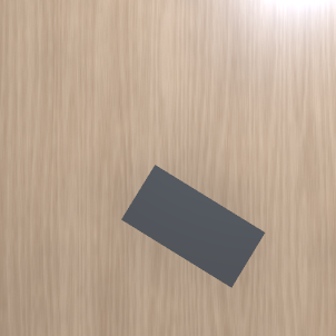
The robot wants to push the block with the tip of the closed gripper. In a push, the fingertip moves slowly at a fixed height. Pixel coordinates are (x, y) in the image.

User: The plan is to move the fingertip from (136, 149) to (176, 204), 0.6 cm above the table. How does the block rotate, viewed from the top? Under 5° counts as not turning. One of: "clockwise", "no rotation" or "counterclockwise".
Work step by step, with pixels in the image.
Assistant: In the image, it goes mostly down.
The center of mass is at (190, 224).
The push's line passes through the center of mass.
Pushing down, through the center of mass, slides it with almost no turn.
Answer: no rotation
